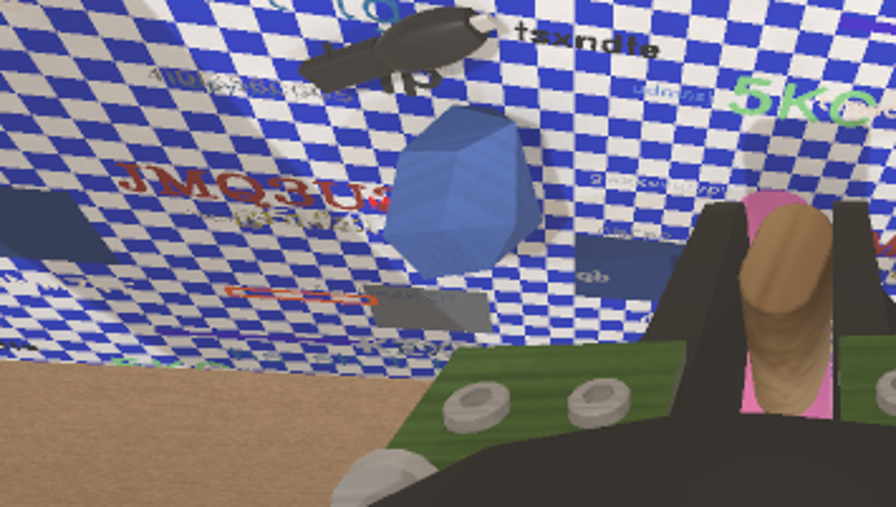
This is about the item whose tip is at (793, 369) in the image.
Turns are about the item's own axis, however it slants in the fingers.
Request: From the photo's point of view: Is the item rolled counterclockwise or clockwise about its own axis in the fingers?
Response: clockwise
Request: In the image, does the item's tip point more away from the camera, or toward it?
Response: away
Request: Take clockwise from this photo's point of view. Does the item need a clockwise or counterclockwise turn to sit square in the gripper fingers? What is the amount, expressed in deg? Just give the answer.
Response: 20° counterclockwise
